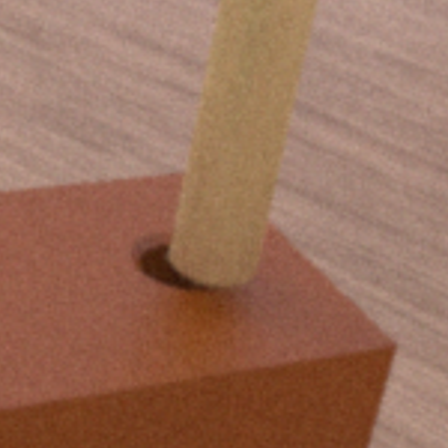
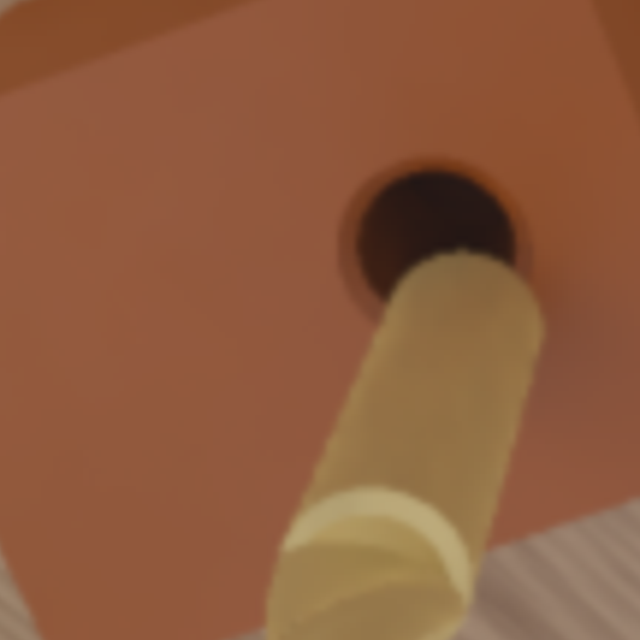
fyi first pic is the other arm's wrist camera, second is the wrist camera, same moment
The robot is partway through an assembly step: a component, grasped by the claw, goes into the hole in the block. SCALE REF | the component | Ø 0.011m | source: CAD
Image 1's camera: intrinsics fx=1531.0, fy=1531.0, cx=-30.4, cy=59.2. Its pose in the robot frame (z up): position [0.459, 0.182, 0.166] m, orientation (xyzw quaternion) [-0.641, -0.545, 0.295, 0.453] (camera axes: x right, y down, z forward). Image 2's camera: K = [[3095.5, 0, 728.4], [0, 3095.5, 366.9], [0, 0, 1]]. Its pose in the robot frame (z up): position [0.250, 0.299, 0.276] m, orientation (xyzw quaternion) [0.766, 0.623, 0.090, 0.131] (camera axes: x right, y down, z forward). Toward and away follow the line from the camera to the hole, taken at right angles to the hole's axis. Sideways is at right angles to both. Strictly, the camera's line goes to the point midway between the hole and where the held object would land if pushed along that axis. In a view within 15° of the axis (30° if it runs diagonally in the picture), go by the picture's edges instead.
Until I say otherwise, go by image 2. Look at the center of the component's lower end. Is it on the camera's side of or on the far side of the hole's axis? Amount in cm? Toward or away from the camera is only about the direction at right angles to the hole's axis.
0.34 cm to the far side
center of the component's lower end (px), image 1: (210, 269)
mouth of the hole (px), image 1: (184, 261)
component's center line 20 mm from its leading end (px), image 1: (240, 128)
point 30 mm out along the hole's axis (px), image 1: (227, 50)
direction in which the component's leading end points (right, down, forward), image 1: [-0.12, 0.90, 0.42]
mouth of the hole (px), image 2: (434, 252)
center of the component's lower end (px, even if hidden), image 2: (466, 322)
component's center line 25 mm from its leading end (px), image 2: (424, 440)
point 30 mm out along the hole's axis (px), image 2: (378, 386)
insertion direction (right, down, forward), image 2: [0.03, -0.31, 0.95]
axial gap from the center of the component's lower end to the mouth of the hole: 0.20 cm
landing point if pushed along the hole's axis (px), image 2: (469, 314)
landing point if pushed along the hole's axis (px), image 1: (207, 282)
